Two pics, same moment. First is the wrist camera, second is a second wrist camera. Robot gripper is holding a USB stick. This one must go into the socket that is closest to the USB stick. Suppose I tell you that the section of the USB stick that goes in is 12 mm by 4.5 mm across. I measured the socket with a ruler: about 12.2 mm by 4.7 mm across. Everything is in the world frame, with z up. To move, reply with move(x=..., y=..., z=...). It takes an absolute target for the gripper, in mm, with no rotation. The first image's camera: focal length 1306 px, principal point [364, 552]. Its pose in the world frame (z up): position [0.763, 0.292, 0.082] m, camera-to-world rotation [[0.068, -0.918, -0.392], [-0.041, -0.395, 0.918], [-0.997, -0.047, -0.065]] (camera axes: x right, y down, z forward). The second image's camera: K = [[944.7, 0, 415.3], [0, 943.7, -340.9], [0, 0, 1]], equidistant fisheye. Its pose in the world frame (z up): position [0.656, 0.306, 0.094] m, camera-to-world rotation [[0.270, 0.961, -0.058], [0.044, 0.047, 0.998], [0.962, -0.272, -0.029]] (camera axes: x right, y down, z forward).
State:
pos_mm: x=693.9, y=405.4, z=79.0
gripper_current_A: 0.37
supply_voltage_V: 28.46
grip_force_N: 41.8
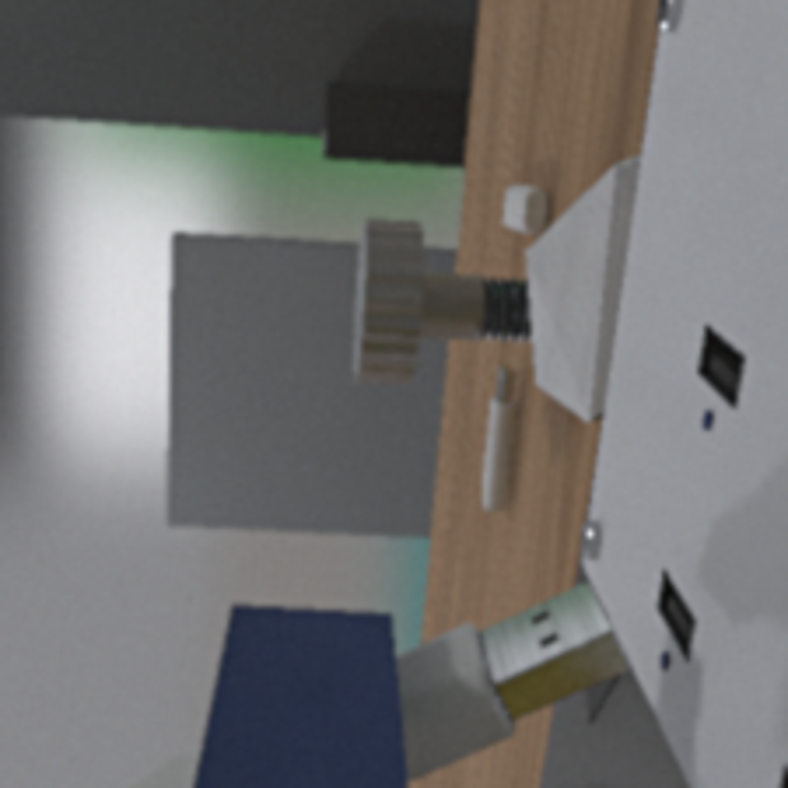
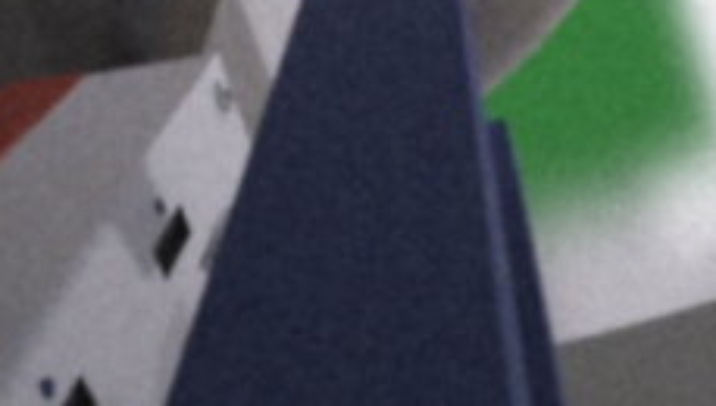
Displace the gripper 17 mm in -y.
move(x=693.9, y=388.4, z=79.0)

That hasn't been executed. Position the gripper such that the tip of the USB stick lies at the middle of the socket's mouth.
move(x=693.5, y=408.8, z=71.7)
